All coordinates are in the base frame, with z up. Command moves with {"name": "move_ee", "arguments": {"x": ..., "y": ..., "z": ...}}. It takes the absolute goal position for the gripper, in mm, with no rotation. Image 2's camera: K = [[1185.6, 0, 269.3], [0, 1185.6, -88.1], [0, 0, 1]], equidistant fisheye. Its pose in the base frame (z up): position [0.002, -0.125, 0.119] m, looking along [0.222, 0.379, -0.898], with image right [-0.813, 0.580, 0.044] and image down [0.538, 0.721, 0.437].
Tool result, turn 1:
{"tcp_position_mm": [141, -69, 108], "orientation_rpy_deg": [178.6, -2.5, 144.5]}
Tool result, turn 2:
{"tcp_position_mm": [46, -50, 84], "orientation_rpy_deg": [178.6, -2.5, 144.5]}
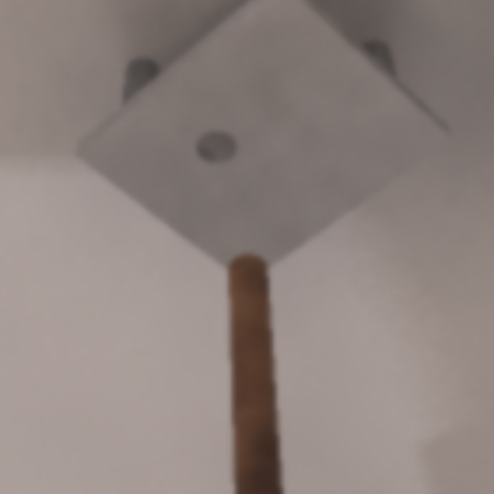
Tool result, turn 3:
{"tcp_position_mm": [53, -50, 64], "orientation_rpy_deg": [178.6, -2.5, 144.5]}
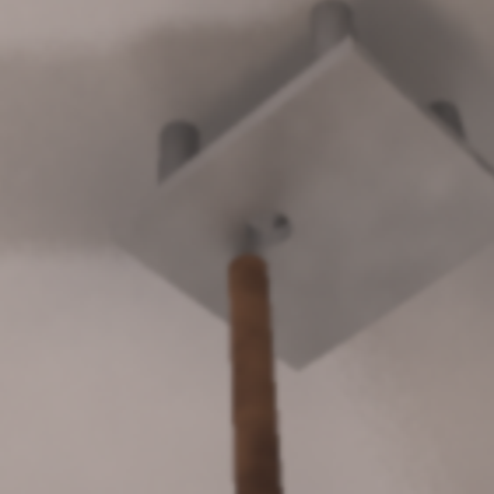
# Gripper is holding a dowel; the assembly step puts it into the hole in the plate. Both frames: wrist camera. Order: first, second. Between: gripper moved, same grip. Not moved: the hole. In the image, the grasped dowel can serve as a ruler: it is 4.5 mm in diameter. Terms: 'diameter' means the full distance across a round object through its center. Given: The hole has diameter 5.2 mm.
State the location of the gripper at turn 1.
[141, -69, 108]
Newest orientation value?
[178.6, -2.5, 144.5]
